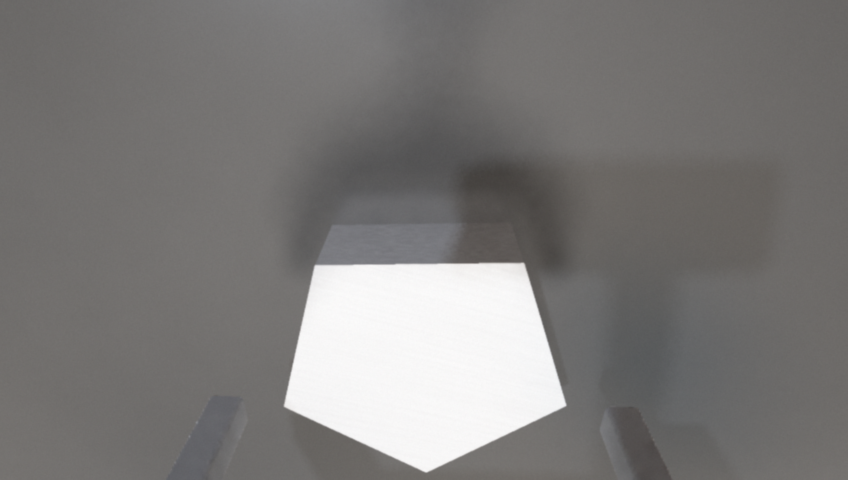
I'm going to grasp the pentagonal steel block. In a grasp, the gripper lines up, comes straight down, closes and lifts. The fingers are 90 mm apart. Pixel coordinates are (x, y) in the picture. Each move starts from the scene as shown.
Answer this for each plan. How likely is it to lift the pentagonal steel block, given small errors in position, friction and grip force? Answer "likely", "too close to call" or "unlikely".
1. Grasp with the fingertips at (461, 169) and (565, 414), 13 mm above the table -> too close to call
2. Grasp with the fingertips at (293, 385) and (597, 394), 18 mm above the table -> unlikely
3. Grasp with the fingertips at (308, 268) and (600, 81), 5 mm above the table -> unlikely
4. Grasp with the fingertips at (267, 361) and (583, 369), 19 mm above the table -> likely
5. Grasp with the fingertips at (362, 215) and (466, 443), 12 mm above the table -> likely
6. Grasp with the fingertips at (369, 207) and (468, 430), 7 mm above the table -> likely
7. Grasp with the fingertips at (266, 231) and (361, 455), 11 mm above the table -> unlikely
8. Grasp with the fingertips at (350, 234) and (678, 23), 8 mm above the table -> unlikely
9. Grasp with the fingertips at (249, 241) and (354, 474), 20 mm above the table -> unlikely
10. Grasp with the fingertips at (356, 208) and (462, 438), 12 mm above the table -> likely
